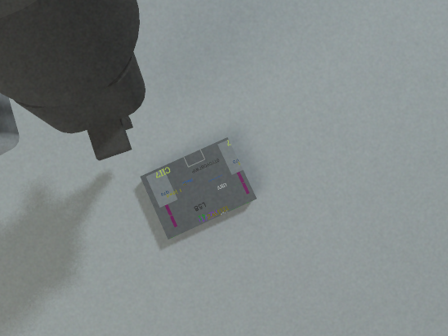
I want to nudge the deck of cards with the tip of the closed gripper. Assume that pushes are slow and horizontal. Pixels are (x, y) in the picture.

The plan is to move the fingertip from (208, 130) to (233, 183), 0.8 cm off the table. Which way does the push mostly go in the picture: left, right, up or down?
down

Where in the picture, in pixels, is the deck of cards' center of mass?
(198, 188)

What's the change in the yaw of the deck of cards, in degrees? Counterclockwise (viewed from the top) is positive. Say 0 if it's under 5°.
-39
